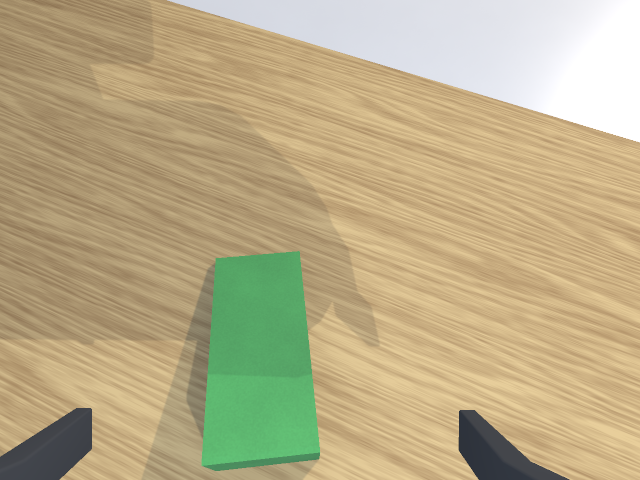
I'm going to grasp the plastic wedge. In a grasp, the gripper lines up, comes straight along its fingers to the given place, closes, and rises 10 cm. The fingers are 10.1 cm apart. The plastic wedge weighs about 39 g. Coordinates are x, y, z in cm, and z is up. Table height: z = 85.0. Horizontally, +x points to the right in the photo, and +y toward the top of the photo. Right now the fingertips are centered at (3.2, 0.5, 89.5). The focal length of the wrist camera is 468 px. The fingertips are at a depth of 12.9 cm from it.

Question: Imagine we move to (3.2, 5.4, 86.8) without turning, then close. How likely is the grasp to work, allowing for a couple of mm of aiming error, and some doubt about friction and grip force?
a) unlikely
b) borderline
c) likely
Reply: a

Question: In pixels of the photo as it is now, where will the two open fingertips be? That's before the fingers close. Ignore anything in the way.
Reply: (151, 301) and (419, 303)

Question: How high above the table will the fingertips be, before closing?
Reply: 1.8 cm

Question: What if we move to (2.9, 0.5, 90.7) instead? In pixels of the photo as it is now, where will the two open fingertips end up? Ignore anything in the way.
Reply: (62, 422) and (458, 424)

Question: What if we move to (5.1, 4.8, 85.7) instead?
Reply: (206, 327) and (463, 329)
